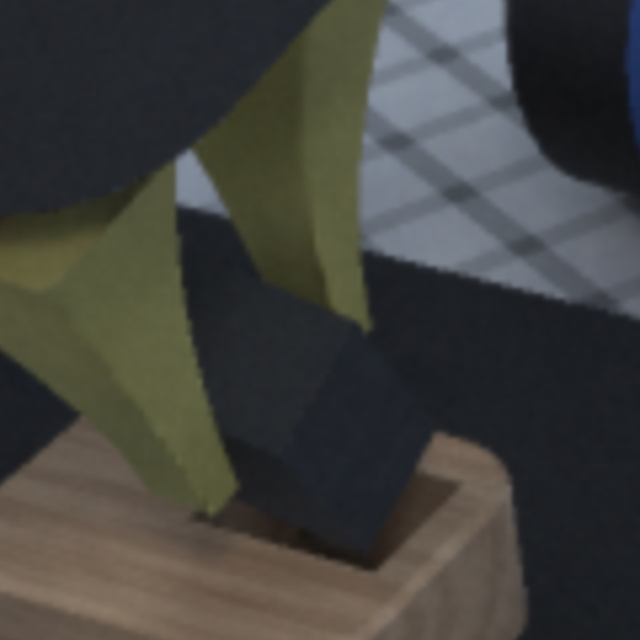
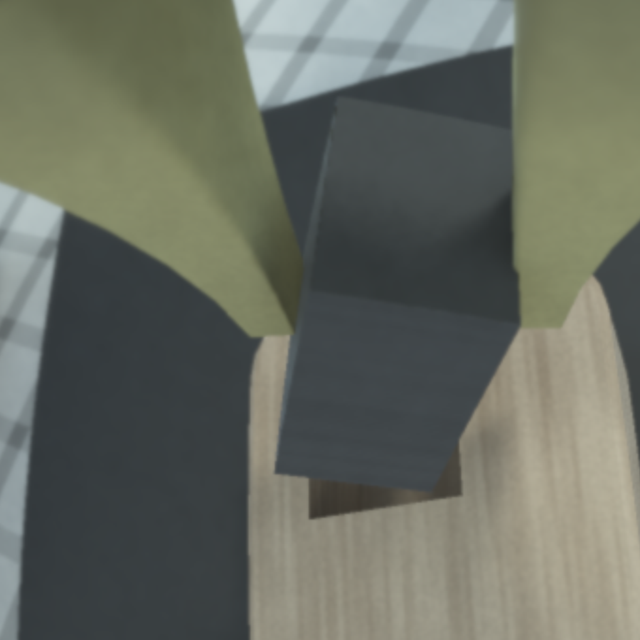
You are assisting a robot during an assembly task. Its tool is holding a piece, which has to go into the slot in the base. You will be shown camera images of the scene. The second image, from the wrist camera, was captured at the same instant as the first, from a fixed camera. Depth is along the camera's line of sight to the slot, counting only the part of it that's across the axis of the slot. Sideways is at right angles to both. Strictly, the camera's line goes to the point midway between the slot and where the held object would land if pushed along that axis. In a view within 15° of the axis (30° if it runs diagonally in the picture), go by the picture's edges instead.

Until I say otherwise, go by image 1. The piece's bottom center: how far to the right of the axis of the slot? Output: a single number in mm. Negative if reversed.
-0.5

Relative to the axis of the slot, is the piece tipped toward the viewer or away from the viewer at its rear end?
toward

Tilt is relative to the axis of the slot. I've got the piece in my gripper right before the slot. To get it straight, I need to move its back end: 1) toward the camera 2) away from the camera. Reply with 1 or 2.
2

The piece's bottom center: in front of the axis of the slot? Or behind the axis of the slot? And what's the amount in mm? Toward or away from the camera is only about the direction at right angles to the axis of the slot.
0.4 mm behind

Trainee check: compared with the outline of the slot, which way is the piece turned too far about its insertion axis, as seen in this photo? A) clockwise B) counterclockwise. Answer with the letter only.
A

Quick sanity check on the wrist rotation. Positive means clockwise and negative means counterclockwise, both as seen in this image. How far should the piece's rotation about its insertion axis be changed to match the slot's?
-4°

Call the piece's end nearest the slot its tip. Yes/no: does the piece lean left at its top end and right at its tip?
yes

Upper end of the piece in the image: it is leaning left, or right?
left
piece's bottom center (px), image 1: (313, 455)
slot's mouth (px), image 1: (326, 501)
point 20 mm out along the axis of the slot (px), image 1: (301, 356)
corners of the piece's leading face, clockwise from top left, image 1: (263, 355), (437, 430), (365, 557), (190, 479)
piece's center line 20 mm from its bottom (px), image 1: (256, 385)
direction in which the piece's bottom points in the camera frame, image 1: [0.15, 0.34, 0.93]
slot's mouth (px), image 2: (379, 403)
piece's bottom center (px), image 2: (359, 388)
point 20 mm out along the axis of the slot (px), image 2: (307, 328)
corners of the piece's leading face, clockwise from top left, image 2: (295, 294), (435, 315), (431, 492), (273, 474)
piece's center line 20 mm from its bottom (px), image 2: (396, 274)
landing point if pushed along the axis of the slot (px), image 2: (379, 409)
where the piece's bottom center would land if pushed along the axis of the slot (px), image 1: (321, 500)
